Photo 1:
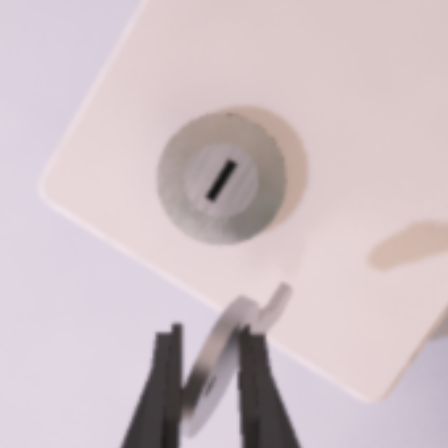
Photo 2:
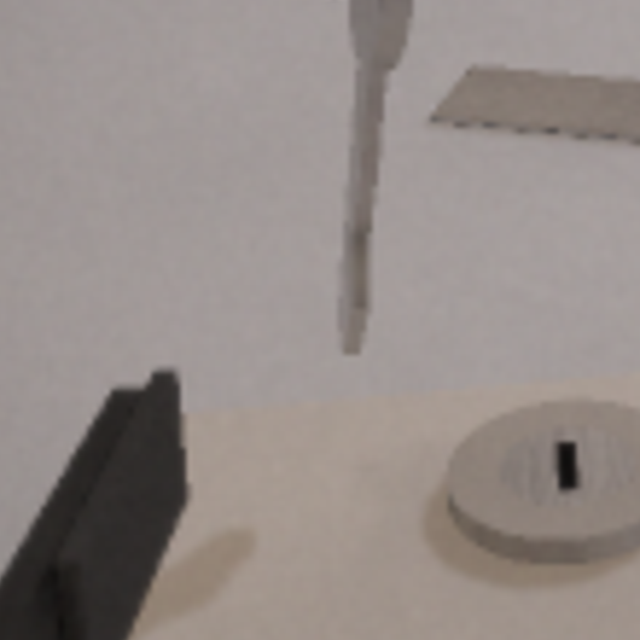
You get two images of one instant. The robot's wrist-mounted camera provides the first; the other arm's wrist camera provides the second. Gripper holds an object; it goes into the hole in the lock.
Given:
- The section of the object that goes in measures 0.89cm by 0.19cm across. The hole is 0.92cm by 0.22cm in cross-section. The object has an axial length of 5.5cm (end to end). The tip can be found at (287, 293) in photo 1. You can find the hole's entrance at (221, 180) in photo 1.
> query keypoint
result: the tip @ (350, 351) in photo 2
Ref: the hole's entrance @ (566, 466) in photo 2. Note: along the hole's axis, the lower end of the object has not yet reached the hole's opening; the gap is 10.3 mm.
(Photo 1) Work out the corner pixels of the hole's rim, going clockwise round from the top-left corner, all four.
(228, 158), (238, 164), (213, 203), (204, 197)
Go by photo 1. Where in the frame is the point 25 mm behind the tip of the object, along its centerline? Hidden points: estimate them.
(250, 332)
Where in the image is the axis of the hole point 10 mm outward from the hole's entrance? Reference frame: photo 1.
(219, 185)
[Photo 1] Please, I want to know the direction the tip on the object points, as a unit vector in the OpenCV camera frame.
[0.32, -0.33, 0.89]
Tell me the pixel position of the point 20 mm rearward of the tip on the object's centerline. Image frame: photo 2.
(364, 173)
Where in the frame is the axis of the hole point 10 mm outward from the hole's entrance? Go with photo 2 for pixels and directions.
(560, 389)
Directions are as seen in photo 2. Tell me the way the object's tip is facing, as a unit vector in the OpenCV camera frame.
[-0.12, 0.93, 0.36]
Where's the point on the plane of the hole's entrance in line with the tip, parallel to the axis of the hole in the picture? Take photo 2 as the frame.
(361, 429)
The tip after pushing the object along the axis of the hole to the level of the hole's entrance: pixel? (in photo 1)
(285, 284)
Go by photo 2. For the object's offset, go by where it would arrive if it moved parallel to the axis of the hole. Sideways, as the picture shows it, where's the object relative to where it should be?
Too far left
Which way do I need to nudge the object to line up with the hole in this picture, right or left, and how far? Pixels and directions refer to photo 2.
Right, 22 mm
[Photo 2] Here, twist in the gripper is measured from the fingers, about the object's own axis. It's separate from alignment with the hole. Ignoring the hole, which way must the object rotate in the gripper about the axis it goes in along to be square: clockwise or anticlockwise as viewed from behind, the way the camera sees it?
anticlockwise
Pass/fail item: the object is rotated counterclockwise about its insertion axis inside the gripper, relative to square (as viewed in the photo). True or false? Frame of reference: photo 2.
False
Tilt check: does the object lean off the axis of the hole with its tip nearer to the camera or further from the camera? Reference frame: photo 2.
nearer
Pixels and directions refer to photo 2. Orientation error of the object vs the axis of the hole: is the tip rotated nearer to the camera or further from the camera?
nearer
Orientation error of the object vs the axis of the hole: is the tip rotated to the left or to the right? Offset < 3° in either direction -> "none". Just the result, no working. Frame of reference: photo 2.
left
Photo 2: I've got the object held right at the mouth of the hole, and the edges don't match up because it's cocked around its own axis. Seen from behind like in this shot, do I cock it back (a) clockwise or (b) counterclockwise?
a
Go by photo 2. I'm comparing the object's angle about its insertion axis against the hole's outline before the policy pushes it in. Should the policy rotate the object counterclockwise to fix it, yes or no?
No.
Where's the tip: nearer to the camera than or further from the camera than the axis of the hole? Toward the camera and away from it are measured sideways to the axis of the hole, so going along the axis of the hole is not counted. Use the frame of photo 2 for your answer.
further
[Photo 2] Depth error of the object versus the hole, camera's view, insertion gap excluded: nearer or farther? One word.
farther
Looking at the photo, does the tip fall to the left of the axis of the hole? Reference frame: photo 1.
no
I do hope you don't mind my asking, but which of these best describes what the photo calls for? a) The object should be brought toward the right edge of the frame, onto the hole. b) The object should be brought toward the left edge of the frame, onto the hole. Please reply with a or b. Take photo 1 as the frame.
b
